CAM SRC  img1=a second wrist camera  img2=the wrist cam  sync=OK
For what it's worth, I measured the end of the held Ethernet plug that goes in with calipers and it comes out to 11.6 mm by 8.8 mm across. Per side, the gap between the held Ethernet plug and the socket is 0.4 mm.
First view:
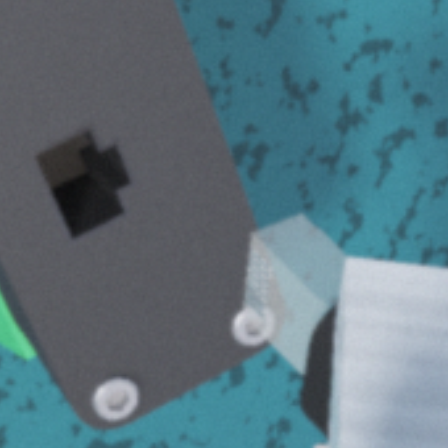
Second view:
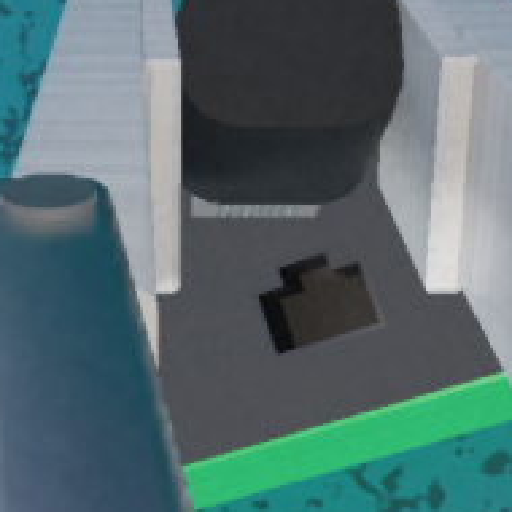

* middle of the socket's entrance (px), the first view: (80, 185)
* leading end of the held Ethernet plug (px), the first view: (270, 262)
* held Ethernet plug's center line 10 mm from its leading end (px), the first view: (326, 317)
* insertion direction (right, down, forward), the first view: [-0.48, -0.41, 0.78]
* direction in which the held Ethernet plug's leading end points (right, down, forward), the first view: [-0.63, -0.58, 0.52]
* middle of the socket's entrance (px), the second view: (317, 308)
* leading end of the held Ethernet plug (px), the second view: (252, 184)
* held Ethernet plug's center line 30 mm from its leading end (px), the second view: (284, 62)
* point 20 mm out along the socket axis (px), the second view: (287, 302)
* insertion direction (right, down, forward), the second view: [0.36, 0.12, 0.92]
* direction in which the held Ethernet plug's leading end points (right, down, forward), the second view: [0.09, 0.33, 0.94]
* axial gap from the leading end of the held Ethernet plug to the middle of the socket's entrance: 32 mm
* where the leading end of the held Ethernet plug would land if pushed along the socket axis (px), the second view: (306, 214)
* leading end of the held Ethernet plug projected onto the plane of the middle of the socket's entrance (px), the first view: (165, 162)
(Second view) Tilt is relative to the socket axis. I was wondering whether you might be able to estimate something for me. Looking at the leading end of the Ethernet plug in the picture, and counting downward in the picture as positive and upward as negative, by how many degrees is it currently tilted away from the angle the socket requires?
+11.9°
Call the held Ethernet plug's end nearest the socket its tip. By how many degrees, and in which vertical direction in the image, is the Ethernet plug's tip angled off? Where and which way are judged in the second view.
11.9° down
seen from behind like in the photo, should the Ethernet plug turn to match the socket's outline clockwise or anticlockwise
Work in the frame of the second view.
anticlockwise
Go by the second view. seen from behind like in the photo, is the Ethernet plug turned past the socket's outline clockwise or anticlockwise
clockwise
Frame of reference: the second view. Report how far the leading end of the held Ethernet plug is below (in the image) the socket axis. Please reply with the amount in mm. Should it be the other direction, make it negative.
-11
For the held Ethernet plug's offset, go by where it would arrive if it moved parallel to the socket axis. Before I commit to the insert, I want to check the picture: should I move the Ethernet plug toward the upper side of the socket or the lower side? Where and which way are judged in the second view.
Move it toward the lower side in the picture.
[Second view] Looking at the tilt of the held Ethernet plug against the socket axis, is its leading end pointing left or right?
left
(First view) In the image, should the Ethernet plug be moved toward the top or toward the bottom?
Bottom
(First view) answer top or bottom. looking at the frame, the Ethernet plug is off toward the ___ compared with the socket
top
